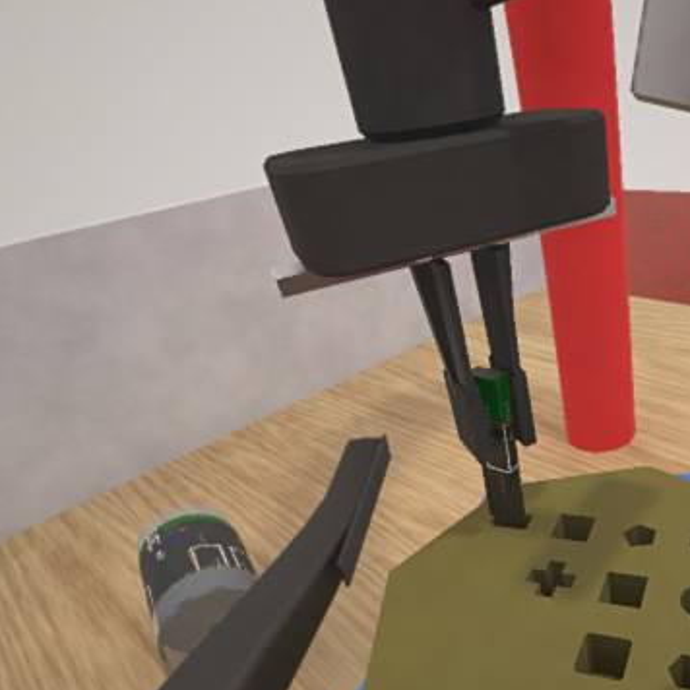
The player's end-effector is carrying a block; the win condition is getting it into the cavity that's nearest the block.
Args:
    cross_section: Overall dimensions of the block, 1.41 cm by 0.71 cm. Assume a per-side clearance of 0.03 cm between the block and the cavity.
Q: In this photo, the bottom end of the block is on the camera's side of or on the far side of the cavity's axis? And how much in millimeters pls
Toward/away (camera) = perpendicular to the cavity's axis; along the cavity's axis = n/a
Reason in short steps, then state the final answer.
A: Lower end at [507, 514], cavity at [511, 519]
Gap along the axis ≈ 1.7 mm
Pushed straight in, it lands at [508, 517]
Its miss has a component of 3.1 px away from the camera
Scale that way ≈ 1.48 px/mm
Offset = 3.1 / 1.48 = 2.1 mm
=> far side, 2.1 mm
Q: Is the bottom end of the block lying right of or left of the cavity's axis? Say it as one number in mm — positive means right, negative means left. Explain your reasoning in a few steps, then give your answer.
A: Lower end at [507, 514], cavity at [511, 519]
Gap along the axis ≈ 1.7 mm
Pushed straight in, it lands at [508, 517]
Its miss has a component of 2.8 px left
Scale that way ≈ 2.39 px/mm
Offset = 2.8 / 2.39 = 1.2 mm
=> -1.2
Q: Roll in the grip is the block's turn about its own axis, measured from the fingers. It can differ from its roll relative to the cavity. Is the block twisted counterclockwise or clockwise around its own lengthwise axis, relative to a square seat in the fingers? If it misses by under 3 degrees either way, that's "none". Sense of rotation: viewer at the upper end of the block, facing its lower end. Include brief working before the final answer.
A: Across its lower end, its midline runs from [493, 509] to [521, 518]
Square in the fingers, that would run from [500, 505] to [514, 523]
So it's rolled about 32° counterclockwise
=> counterclockwise
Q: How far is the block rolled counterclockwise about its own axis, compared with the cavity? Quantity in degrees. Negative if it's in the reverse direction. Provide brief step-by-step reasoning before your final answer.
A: Across its lower end, its midline runs from [493, 509] to [521, 518]
Matched to the cavity, that would run from [492, 511] to [523, 516]
So it's rolled about 12° clockwise
=> -12
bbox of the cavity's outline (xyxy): [491, 512, 530, 527]
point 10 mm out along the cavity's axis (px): [507, 501]
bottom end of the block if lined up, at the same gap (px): [510, 516]
